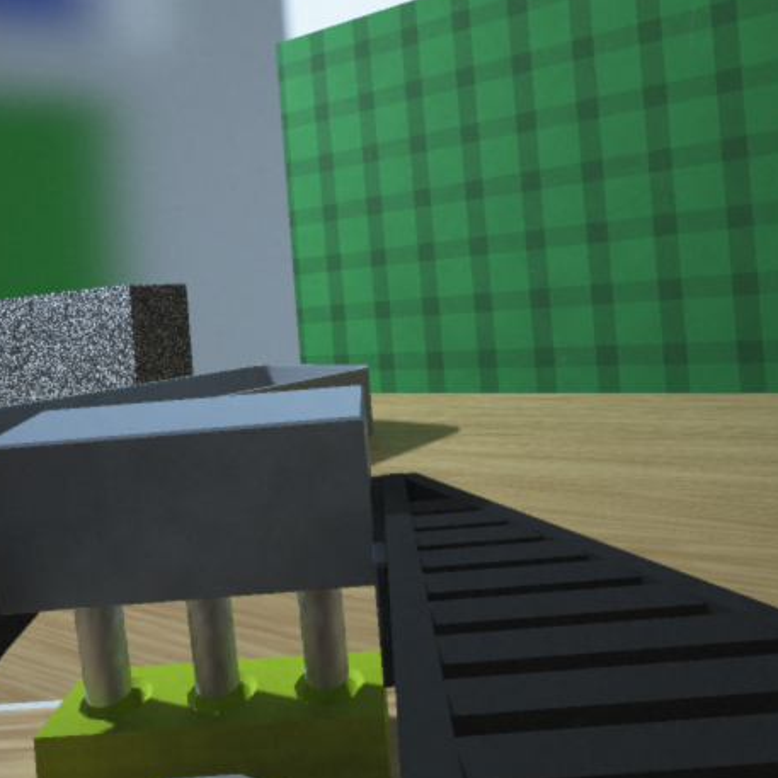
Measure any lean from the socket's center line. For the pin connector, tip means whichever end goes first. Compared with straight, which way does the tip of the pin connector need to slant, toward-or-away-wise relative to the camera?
Toward the camera

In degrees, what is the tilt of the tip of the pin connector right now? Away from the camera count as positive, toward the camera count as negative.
+6°

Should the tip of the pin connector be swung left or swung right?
It should be swung left.

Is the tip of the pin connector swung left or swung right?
It's swung right.

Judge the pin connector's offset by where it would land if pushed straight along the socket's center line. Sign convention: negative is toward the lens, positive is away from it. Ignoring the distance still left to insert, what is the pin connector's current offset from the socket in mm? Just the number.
-1.4

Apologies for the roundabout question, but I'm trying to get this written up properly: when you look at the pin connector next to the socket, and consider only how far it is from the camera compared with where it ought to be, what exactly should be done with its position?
Move it farther from the camera
